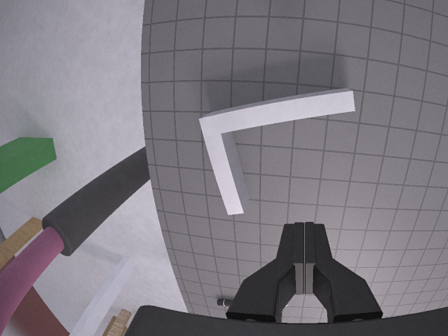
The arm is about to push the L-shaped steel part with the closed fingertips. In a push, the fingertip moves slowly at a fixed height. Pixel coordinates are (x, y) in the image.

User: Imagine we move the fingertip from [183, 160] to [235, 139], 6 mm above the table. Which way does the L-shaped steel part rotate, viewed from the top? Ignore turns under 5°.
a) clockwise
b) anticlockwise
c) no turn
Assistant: c
